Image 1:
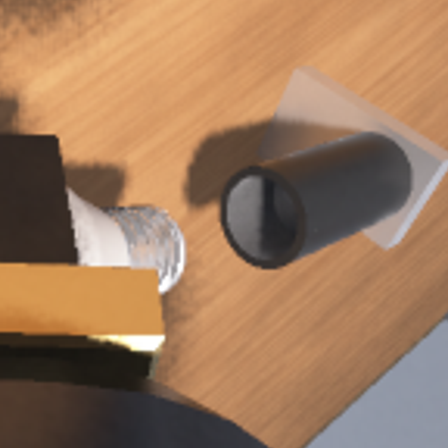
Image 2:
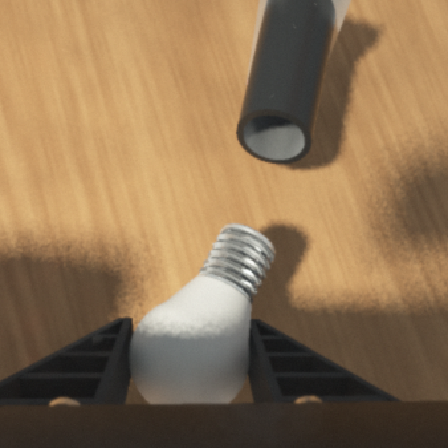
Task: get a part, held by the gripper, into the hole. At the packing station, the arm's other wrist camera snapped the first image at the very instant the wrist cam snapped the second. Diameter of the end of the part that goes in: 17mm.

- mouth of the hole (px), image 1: (260, 218)
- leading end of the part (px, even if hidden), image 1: (150, 250)
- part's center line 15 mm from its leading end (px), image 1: (96, 257)
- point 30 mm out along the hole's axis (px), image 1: (161, 256)
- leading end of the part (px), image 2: (249, 241)
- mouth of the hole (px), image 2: (273, 138)
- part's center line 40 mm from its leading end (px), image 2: (183, 370)
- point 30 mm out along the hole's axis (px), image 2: (253, 233)
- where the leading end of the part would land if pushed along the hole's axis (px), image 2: (270, 142)
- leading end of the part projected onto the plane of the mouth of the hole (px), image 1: (255, 211)
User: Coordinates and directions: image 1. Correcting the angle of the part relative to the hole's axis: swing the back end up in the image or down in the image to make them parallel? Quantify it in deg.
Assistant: down, 8°
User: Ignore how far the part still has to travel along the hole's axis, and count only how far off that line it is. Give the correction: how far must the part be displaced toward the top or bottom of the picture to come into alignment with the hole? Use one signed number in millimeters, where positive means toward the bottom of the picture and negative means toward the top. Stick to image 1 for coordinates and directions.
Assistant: +1.8 mm
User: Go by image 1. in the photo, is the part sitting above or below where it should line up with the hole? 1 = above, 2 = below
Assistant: 1
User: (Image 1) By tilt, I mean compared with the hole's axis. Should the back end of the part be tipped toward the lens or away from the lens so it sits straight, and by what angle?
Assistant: Away from the lens, 11°
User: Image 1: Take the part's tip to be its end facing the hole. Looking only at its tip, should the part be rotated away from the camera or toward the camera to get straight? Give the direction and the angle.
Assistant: Toward the camera, 11°
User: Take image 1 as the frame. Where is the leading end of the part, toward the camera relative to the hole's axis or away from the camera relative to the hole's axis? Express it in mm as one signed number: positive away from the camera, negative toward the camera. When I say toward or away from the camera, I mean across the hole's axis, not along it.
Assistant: 0.6
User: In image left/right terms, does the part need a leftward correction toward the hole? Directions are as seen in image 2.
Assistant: No
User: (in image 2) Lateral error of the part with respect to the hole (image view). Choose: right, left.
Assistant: Left
